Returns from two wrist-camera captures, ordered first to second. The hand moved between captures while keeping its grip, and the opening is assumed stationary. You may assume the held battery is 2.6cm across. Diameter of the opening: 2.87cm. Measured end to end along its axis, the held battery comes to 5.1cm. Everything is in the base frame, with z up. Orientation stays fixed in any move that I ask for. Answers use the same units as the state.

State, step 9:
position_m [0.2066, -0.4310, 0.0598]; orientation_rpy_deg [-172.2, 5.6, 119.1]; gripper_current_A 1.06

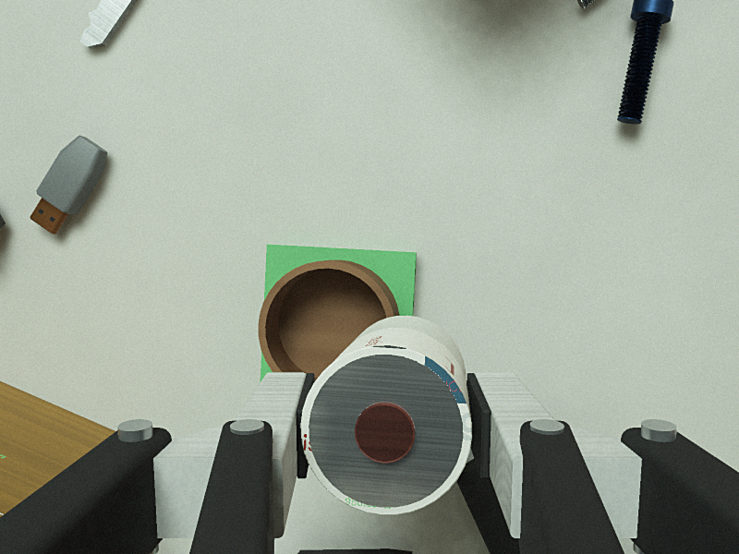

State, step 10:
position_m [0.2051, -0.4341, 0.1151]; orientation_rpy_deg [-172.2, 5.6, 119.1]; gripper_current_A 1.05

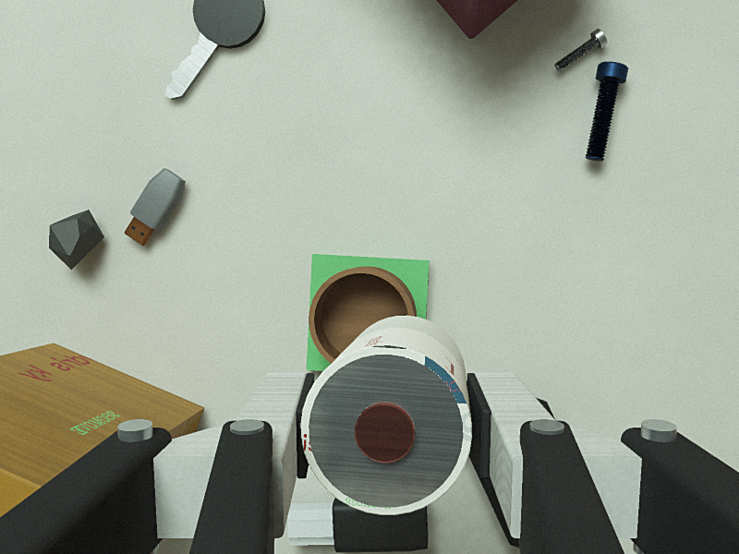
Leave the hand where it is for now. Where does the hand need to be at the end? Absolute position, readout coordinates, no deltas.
[0.2051, -0.4341, 0.1151]

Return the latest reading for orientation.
[-172.2, 5.6, 119.1]

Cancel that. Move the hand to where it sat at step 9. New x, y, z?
[0.2066, -0.4310, 0.0598]
